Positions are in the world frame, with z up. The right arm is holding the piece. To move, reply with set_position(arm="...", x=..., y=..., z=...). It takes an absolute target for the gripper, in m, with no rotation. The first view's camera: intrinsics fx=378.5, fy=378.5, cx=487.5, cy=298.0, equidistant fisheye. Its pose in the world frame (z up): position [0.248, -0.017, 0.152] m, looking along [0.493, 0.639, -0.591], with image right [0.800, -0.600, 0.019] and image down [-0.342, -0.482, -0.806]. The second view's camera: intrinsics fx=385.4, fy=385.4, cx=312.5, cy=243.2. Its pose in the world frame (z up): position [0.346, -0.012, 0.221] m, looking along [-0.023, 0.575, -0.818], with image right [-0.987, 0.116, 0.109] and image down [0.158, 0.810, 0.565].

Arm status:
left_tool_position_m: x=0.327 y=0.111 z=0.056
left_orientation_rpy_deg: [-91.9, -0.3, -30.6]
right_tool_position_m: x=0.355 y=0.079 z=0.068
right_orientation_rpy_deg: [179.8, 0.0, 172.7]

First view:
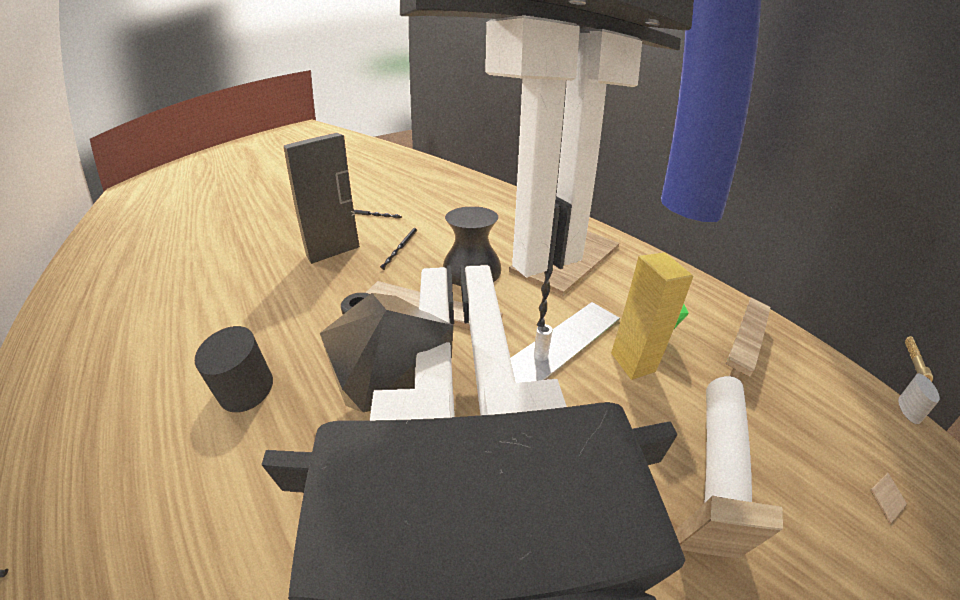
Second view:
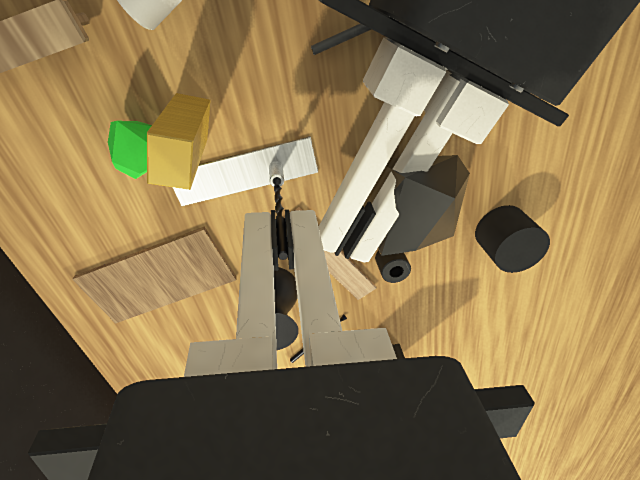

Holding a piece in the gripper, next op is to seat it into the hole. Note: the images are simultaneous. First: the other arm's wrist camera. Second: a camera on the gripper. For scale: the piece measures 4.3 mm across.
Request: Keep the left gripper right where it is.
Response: set_position(arm="left", x=0.327, y=0.111, z=0.056)
